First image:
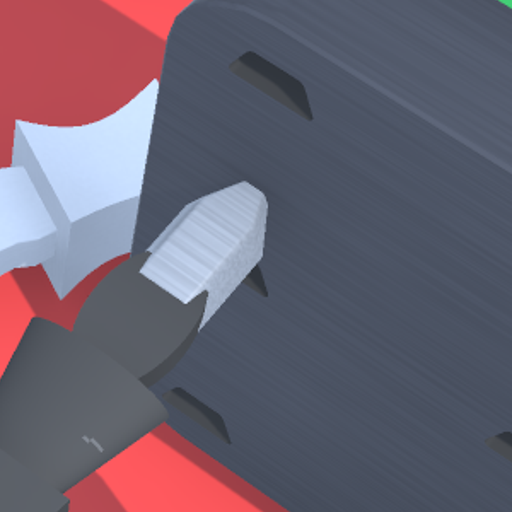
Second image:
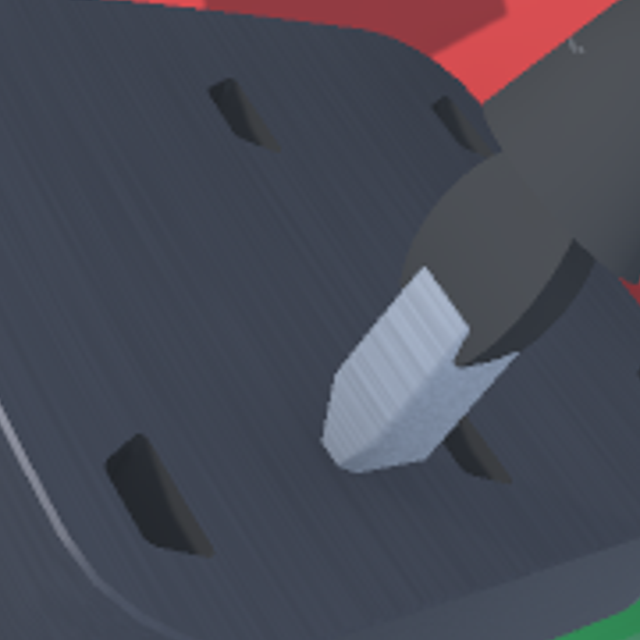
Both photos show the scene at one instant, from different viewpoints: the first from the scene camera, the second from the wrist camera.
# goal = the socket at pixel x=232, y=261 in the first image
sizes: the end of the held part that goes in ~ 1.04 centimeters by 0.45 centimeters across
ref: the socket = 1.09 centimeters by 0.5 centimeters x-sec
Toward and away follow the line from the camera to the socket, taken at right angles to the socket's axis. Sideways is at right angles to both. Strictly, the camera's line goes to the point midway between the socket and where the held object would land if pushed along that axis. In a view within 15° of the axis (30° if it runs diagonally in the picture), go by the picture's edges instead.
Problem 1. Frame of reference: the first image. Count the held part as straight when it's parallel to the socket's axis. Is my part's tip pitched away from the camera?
No.
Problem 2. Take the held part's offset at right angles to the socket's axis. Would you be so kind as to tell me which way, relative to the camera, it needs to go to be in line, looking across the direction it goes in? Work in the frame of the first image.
Away from the camera
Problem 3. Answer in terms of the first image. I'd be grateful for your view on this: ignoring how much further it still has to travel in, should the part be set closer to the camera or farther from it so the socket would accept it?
farther
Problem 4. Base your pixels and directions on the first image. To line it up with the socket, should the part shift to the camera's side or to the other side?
the other side
